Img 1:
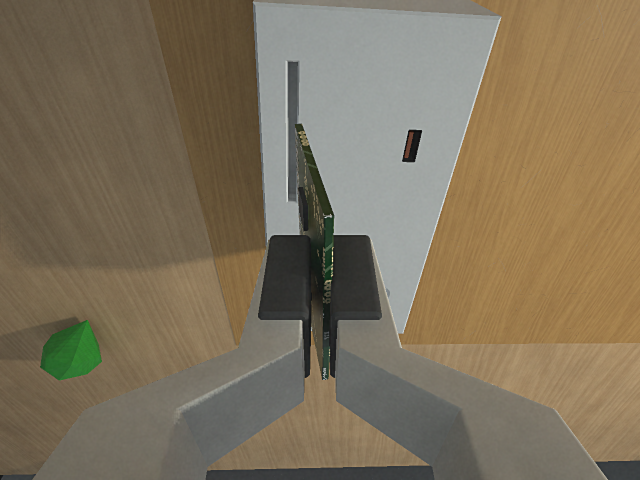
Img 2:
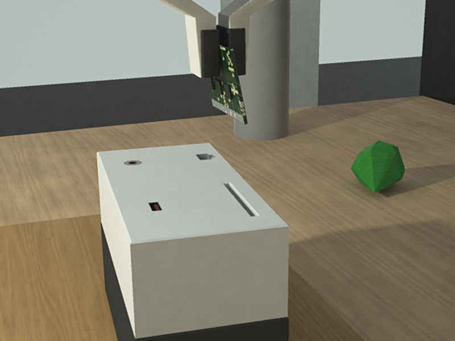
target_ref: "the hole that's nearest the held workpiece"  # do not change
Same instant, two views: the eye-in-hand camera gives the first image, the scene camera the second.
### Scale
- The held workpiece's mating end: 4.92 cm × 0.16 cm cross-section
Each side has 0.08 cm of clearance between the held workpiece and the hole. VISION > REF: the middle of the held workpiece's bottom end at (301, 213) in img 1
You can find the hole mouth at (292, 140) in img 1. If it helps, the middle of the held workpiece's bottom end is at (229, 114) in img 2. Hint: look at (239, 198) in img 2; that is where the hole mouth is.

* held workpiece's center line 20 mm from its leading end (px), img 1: (315, 267)
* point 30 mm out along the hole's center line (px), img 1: (286, 187)
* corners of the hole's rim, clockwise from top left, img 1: (287, 61), (297, 62), (296, 202), (287, 202)
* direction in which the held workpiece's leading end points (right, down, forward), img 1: [-0.18, -0.65, 0.74]
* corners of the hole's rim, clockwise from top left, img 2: (223, 182), (229, 182), (258, 215), (251, 216)
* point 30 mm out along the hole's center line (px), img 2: (239, 138)
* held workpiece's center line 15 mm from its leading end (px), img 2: (222, 83)
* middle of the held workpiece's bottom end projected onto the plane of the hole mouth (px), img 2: (230, 198)
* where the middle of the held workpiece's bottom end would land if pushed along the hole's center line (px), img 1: (306, 141)

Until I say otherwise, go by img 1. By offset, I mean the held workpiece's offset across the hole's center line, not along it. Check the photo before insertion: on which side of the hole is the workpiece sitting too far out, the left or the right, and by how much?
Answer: The right, 4.8 mm

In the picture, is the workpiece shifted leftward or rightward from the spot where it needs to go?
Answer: It's shifted rightward.

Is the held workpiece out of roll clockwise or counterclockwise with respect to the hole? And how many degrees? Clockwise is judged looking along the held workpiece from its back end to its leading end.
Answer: 3° counterclockwise
